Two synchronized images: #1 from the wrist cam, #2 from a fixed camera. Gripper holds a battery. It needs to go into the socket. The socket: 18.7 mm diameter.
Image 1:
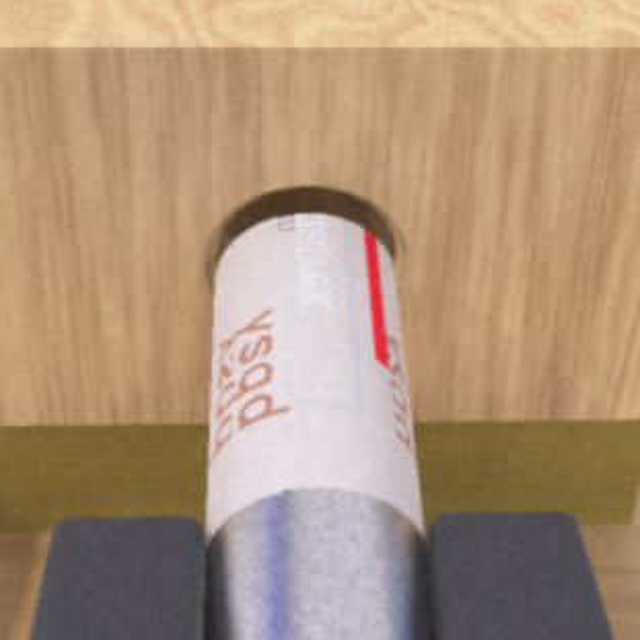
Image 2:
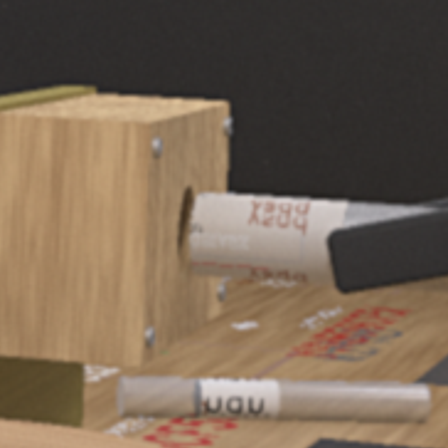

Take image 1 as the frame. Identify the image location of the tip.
(305, 280)

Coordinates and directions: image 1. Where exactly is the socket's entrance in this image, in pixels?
(306, 265)

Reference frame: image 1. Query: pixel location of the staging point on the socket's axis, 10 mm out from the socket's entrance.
(308, 335)

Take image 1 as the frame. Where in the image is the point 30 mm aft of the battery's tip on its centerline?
(314, 524)

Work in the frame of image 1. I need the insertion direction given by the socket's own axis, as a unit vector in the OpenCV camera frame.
[-0.03, -0.55, 0.84]

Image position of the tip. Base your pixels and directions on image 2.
(196, 233)

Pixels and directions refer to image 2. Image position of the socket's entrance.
(186, 233)

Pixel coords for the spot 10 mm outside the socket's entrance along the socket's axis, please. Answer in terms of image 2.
(230, 236)

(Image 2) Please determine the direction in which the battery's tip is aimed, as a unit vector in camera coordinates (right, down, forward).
[-0.96, -0.03, 0.27]

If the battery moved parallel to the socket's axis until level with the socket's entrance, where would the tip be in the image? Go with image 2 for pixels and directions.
(186, 232)

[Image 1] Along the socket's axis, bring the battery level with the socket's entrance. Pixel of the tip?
(304, 264)
